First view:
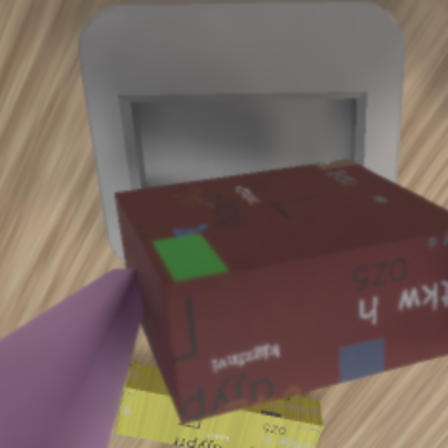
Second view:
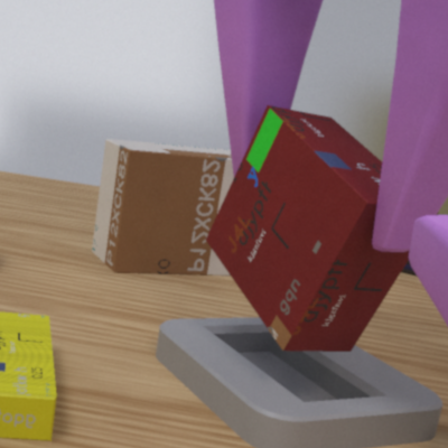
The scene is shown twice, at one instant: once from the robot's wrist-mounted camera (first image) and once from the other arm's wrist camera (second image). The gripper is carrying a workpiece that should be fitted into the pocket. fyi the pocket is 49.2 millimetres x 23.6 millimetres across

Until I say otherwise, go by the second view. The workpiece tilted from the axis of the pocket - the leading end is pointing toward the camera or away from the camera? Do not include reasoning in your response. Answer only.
Away

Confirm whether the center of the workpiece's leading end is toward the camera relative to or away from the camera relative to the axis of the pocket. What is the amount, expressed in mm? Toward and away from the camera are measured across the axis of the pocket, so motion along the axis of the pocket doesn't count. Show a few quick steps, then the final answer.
The second view: leading end at (273, 293), pocket at (287, 358)
The first view: leading end at (241, 227), pocket at (246, 155)
Let g be the gap along the axis, d the offset away from the second view's camera, and s the offset to the right in the second view
s ≈ -7.3 mm
In the second view it looks 16.9 mm out along the axis: 0.94 g + 0.34 d + 0.01 s = 16.9
In the first view it looks 0.7 mm across the axis (right is positive): -0.87 d + 0.49 s = 0.7
Solving: g = 19.8 mm, d = -4.9 mm
Answer: Toward, 4.9 mm

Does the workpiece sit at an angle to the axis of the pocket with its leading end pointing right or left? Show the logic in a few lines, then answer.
Leading end at (273, 293)
30 mm back along its center line: (321, 203)
If it were straight, that would be at (293, 188)
The difference has a component of 30.6 px right
At about 3.86 px/mm, that's 30.6 / 3.86 = 7.9 mm
Its rear end leans asin(7.9 / 30) = 15° that way, so its leading end points left
Answer: Left
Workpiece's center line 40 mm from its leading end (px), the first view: (320, 308)
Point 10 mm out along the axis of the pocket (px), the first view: (244, 170)
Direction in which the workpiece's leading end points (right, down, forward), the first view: [-0.37, -0.37, 0.85]
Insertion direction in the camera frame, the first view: [-0.03, -0.47, 0.88]
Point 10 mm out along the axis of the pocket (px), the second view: (294, 325)
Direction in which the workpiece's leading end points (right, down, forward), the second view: [-0.31, 0.81, 0.50]
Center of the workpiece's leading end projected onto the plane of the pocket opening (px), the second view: (261, 358)
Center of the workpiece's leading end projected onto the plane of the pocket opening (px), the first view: (245, 192)

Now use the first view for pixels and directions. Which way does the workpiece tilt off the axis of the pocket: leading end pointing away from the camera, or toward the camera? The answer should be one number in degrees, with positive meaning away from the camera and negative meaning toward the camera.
7

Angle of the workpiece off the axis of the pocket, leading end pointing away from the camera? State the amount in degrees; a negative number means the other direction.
7
